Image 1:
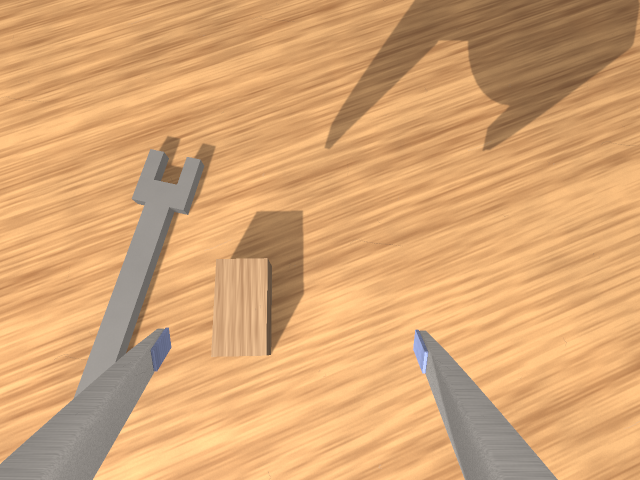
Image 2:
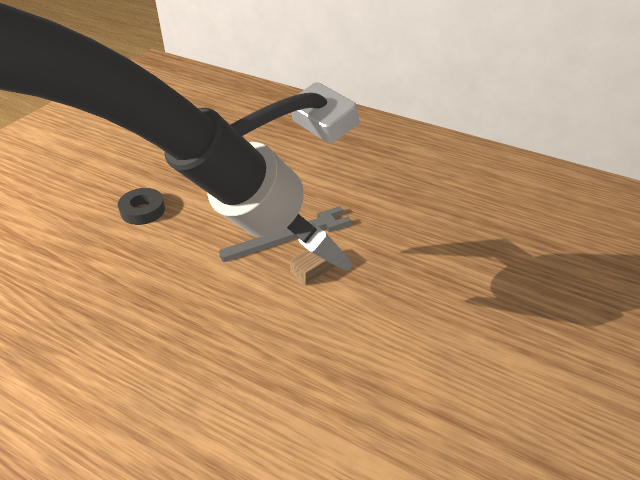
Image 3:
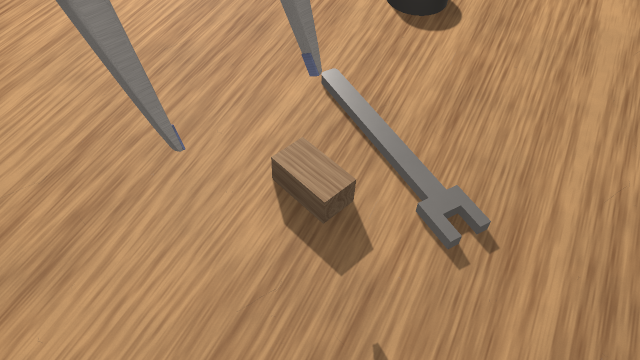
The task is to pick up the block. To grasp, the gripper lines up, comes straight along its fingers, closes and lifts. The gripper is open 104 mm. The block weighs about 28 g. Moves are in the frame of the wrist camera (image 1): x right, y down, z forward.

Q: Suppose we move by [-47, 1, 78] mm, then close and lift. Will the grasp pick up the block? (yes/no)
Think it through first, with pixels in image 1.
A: Open fingertips: [142, 308] and [308, 309]
Their height above the table: 14 mm
Way in: clear.
The fingers overlap it by 17 mm from their tips.
Width at the pads: 32 mm
Once gripped, the pads press on it head-on.
Weight: about 28 g
Center of mass: [244, 307]
The pads can hold that.
Answer: yes
